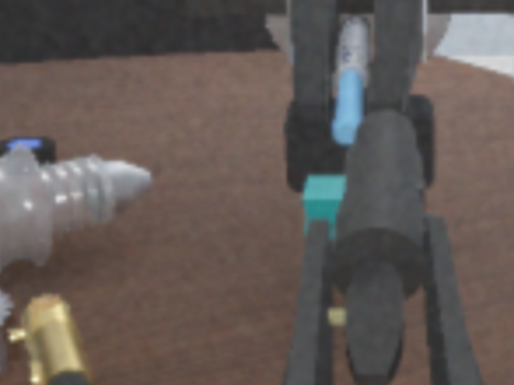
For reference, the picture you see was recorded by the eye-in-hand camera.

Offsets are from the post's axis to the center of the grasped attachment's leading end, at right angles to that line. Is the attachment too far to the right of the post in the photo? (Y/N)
Y

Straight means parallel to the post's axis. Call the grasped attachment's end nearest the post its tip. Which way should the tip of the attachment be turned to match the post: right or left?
Left

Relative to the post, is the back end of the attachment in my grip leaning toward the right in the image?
No

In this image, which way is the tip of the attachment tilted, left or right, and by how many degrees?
Right, 2 degrees

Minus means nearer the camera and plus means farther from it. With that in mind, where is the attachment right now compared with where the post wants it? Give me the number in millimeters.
-2.0 mm
